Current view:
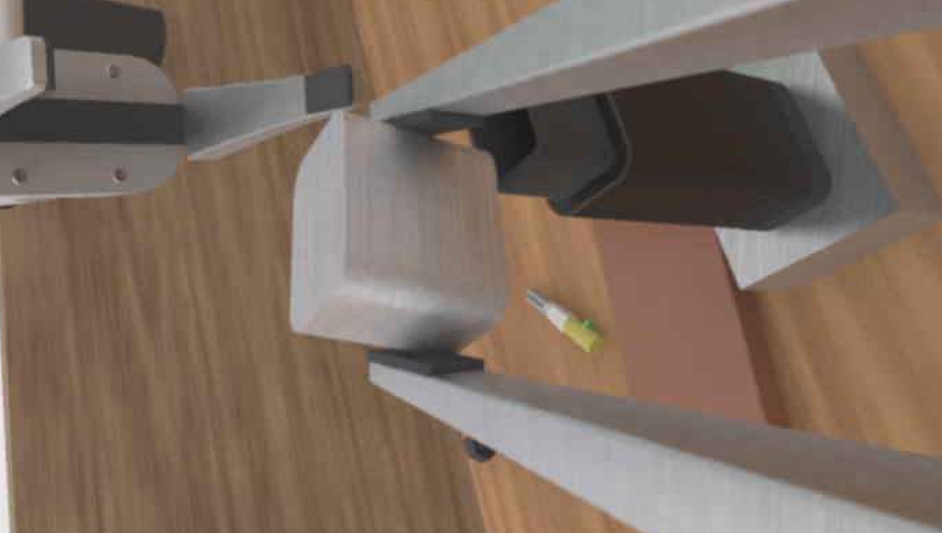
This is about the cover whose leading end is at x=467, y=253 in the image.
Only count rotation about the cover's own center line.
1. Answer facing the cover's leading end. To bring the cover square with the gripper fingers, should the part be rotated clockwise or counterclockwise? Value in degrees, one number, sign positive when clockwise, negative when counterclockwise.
-28

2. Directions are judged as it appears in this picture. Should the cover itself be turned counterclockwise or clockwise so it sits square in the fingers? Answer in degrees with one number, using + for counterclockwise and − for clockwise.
-28
